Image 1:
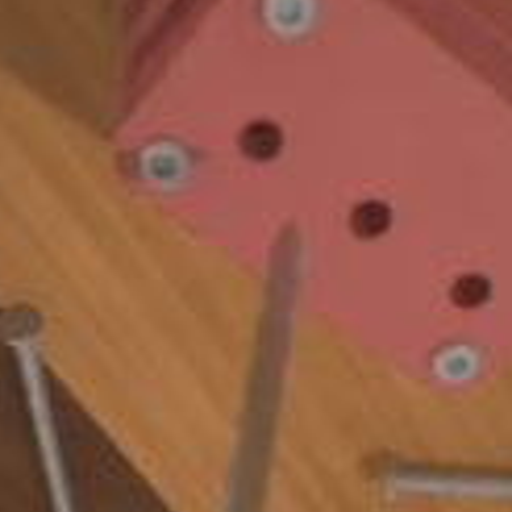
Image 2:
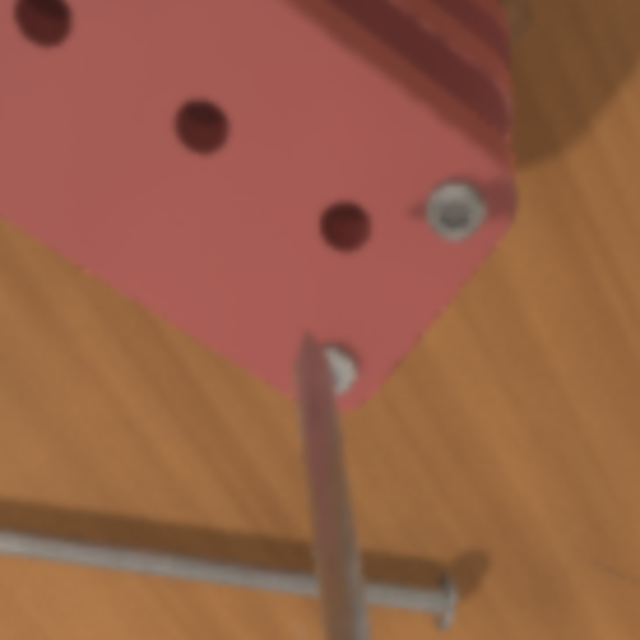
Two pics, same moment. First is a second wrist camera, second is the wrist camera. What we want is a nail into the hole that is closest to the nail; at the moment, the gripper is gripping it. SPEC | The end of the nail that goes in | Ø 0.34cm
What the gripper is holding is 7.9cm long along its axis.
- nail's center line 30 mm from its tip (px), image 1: [259, 414]

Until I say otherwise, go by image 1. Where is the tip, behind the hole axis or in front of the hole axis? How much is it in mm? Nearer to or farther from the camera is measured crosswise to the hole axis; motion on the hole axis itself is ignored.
in front, 0.6 mm
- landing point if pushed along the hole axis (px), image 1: [287, 133]
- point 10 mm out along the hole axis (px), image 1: [262, 197]
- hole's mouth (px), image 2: [345, 226]

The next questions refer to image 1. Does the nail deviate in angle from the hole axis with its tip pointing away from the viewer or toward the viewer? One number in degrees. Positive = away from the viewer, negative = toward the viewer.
3

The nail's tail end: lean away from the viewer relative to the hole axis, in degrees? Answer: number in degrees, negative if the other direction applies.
-3
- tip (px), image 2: [307, 332]

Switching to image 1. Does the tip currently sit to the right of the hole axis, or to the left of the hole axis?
right

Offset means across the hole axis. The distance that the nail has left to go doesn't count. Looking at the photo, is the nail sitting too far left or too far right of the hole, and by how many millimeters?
Too far right, 2.8 mm
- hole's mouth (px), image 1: [260, 141]
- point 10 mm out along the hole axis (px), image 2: [341, 288]
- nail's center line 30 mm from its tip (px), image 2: [338, 571]
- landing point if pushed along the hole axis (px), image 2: [315, 235]

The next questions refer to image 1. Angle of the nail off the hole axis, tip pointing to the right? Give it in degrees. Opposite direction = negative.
7

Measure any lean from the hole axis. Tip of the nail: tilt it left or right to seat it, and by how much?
Left by 7°
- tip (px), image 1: [292, 220]

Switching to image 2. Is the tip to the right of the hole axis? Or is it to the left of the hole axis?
left

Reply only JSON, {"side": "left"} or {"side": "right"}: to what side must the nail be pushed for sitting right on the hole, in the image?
{"side": "right"}
